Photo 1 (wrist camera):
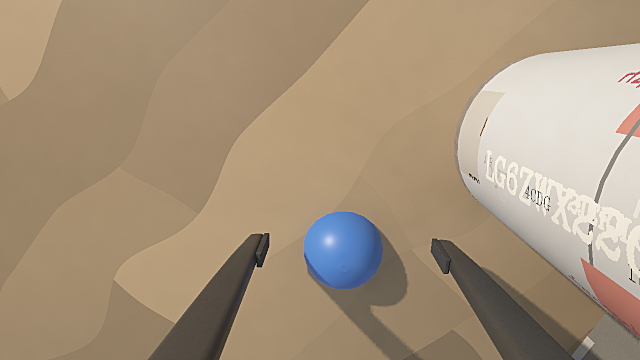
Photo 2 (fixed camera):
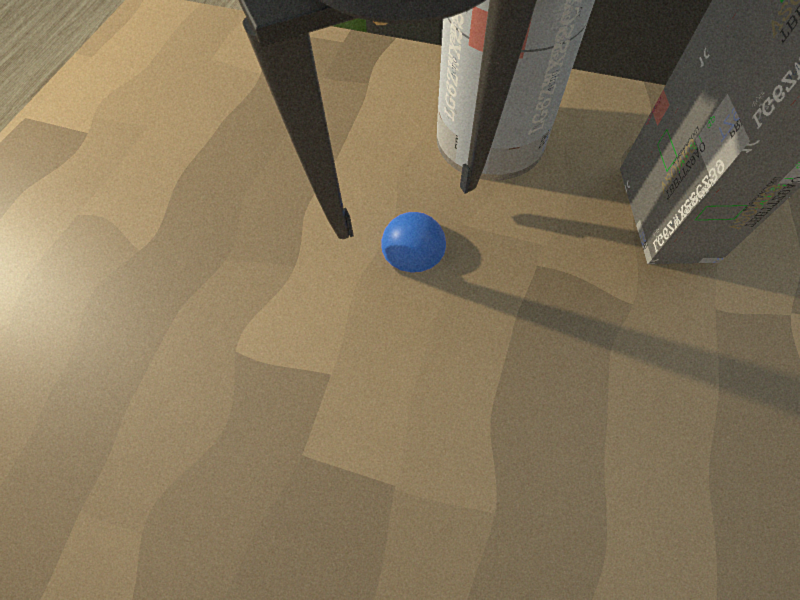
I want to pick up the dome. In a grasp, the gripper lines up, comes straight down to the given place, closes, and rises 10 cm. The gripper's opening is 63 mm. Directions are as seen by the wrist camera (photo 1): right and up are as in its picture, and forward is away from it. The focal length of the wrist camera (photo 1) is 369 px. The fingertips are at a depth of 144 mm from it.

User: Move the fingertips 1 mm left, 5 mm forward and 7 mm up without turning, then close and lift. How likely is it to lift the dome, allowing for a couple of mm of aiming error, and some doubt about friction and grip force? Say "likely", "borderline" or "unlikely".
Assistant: unlikely
